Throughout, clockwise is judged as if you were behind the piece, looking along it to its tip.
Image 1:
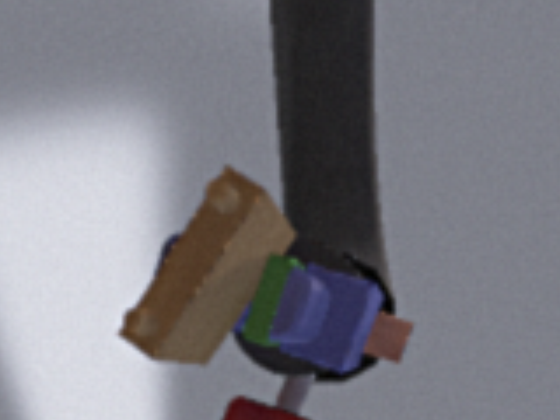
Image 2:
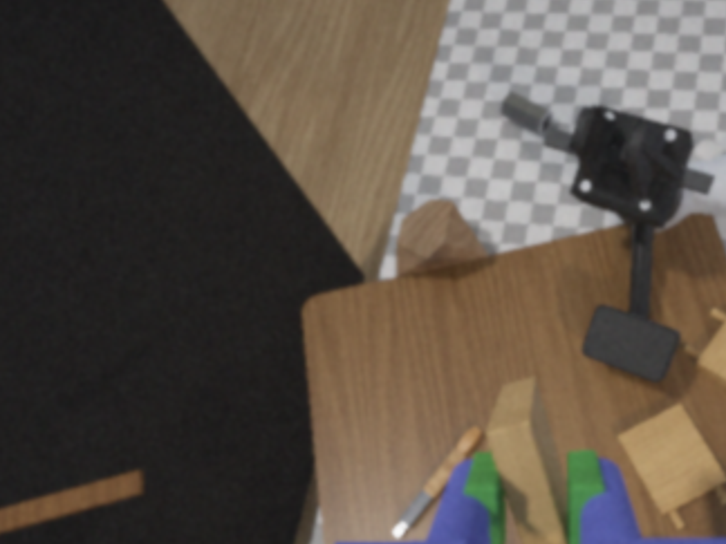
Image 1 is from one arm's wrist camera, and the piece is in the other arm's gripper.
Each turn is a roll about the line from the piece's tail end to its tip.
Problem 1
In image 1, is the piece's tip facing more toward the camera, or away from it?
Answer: Toward

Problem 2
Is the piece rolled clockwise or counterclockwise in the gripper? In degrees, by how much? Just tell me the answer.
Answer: 15 degrees counterclockwise

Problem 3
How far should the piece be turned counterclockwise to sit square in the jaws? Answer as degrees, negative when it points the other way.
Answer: -15
